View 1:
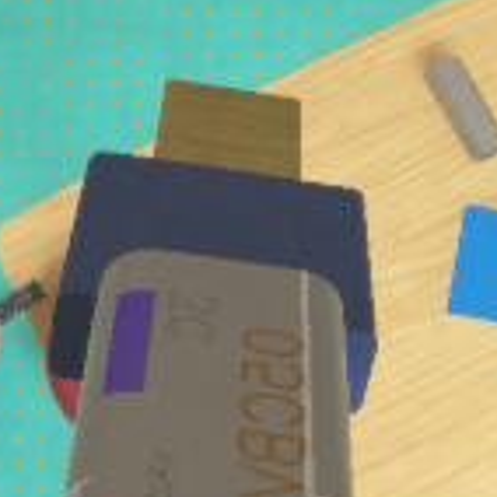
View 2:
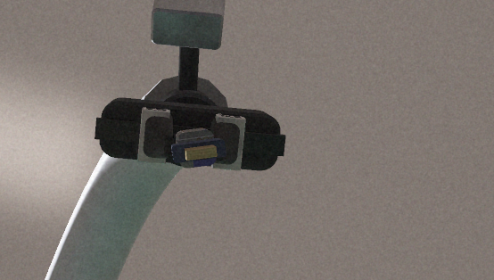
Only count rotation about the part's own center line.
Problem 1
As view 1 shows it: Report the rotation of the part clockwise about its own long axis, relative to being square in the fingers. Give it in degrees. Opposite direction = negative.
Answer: 12.6

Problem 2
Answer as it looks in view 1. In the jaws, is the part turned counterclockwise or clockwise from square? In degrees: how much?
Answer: Clockwise, 12.6°
